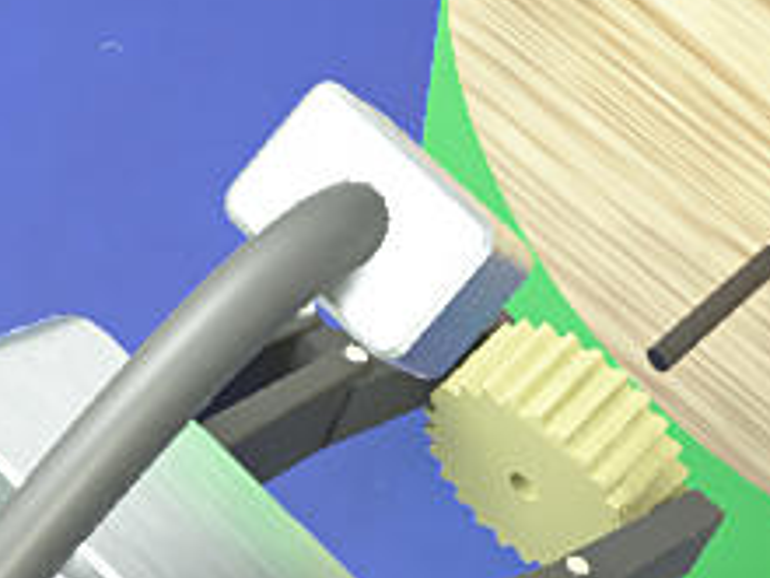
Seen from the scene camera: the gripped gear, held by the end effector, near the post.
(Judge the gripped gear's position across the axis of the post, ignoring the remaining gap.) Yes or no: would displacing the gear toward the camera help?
Yes

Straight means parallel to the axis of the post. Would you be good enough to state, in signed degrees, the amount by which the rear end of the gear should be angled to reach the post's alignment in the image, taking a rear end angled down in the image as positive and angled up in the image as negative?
-4°

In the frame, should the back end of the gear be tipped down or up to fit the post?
up

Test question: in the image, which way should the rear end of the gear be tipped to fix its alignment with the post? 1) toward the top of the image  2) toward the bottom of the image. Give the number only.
1
